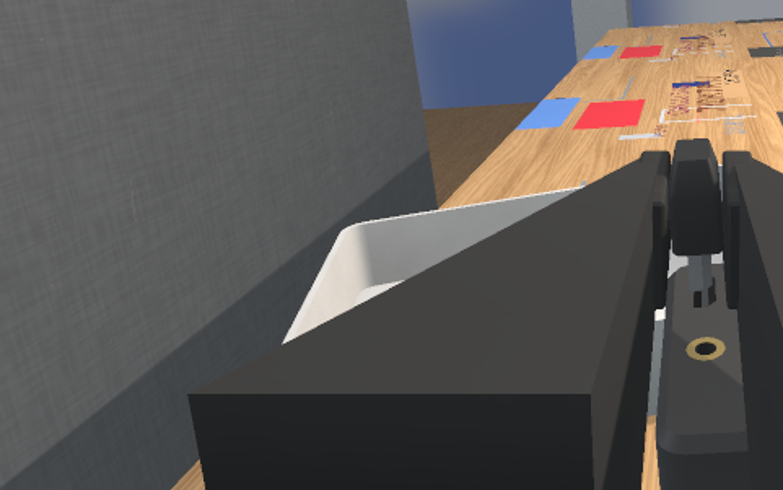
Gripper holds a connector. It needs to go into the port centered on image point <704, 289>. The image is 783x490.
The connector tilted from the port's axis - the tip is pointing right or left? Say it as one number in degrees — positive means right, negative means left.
0

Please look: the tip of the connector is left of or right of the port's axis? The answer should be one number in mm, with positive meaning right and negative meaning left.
-0.4

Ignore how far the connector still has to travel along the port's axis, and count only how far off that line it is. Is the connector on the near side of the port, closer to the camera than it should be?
Yes

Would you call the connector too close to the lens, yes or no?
Yes
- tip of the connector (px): (701, 274)
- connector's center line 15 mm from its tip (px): (696, 206)
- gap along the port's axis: 6.6 mm
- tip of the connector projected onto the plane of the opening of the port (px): (703, 303)
